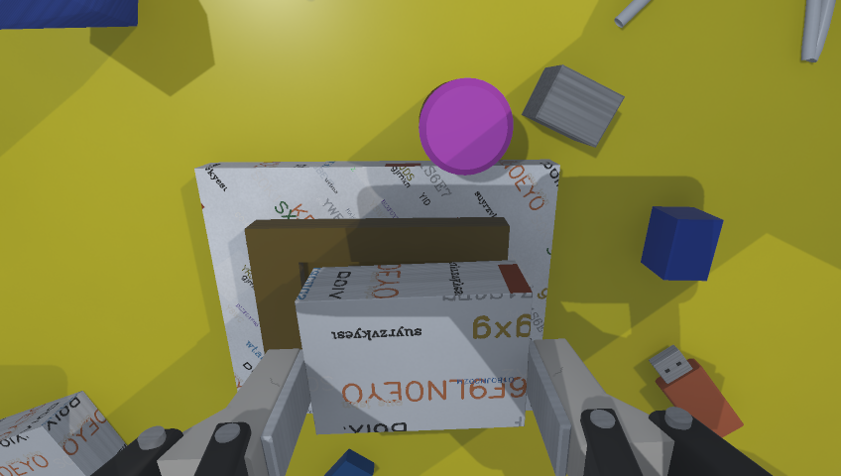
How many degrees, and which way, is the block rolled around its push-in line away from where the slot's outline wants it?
1.6° counterclockwise.

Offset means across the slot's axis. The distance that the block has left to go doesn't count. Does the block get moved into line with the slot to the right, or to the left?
left

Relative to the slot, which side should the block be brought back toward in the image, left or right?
Left

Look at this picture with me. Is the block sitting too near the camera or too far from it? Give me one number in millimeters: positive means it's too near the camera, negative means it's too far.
+8 mm

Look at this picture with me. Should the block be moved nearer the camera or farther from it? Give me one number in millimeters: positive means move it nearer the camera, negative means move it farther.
-8 mm
